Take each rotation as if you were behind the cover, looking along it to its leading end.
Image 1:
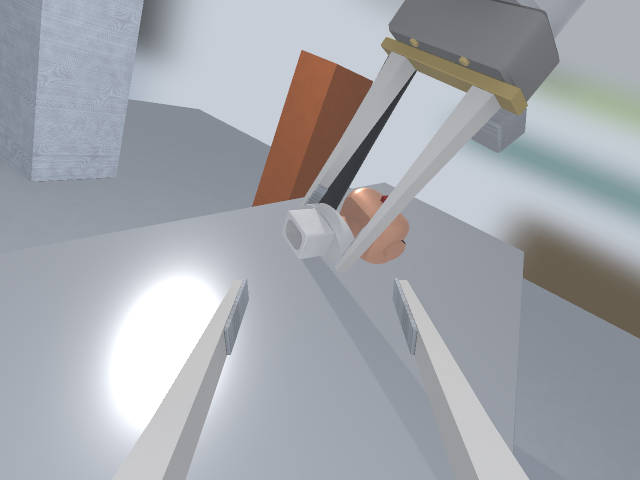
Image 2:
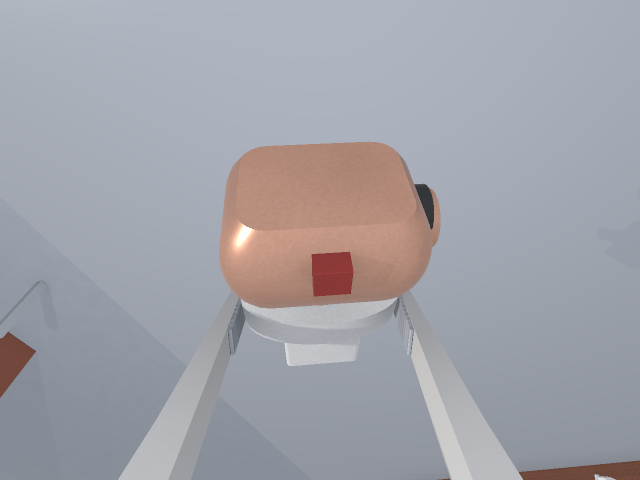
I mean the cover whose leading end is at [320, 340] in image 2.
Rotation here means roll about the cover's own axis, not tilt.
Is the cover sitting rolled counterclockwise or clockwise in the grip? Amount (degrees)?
Counterclockwise, 5°
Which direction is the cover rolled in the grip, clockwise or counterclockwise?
Counterclockwise
